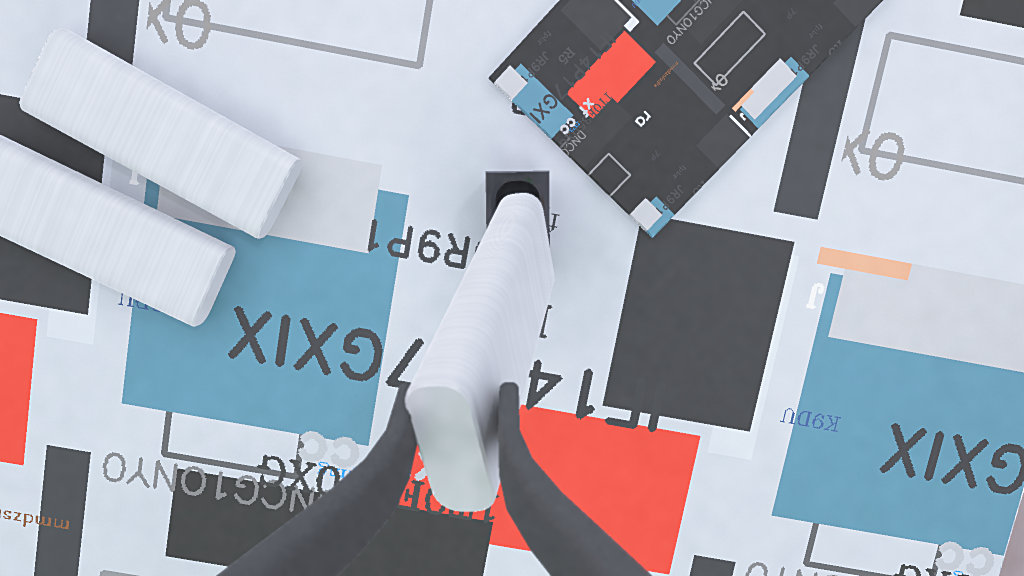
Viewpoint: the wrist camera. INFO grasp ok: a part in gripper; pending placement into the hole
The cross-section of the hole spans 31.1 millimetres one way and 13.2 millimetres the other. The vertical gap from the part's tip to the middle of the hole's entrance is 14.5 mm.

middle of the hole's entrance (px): (518, 233)
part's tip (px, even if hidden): (527, 243)
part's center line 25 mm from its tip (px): (511, 286)
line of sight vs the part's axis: 28°
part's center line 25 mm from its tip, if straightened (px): (529, 251)
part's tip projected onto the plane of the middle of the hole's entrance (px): (526, 239)
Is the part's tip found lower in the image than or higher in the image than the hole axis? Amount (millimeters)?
lower, 1.8 mm
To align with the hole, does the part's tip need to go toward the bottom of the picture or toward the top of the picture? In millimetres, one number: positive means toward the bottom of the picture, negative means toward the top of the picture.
-1.8
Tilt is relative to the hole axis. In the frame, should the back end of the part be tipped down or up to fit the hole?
up
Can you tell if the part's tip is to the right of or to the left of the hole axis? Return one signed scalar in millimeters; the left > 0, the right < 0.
-2.5
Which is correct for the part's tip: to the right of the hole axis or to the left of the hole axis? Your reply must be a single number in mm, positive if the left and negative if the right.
-2.5
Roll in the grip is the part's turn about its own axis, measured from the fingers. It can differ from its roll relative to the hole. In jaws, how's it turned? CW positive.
-10°
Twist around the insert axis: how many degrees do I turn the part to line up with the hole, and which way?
8°, clockwise
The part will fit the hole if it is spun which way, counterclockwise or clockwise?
clockwise
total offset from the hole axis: 3.1 mm
